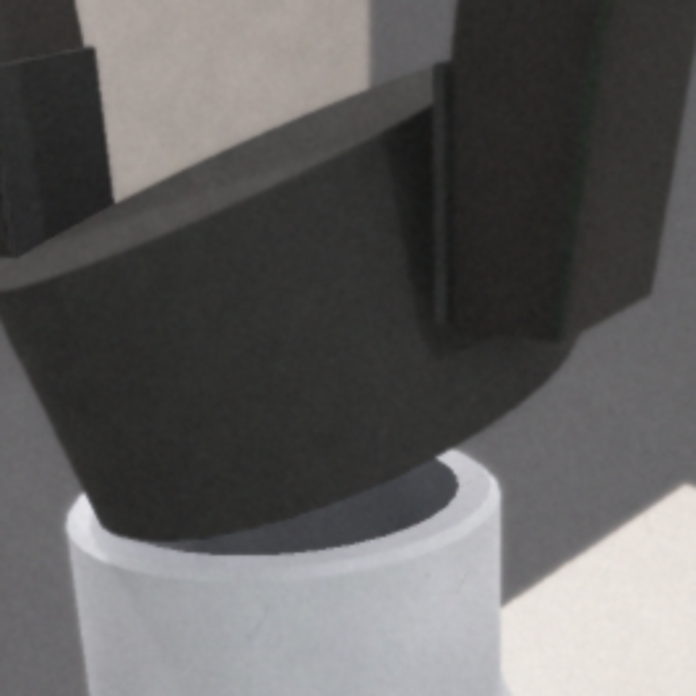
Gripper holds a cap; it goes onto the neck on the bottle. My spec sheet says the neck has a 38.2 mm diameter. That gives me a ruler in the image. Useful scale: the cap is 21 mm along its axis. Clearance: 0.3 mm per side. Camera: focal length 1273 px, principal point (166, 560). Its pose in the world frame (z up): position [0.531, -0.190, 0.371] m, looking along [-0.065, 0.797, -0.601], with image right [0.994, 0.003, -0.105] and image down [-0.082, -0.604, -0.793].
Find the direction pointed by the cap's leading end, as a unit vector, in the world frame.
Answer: [0.31, -0.25, -0.92]

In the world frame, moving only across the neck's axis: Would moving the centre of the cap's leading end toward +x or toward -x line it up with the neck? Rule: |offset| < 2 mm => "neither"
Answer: -x

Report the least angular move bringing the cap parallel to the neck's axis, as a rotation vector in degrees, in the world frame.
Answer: [-1, 17, -5]

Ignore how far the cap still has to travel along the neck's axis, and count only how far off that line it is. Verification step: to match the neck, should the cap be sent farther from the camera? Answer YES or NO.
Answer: YES

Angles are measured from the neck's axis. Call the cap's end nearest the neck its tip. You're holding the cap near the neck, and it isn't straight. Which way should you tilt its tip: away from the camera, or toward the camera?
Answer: toward

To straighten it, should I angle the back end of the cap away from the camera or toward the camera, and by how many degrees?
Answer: Away from the camera, 2 degrees

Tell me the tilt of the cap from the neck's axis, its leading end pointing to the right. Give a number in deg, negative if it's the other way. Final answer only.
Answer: 18

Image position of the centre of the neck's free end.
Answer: (278, 489)

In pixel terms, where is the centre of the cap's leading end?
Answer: (326, 413)

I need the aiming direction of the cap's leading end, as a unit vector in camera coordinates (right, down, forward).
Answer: [0.41, 0.85, 0.34]

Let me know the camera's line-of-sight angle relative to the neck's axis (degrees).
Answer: 71

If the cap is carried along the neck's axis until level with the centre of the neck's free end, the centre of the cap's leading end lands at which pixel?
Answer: (331, 495)
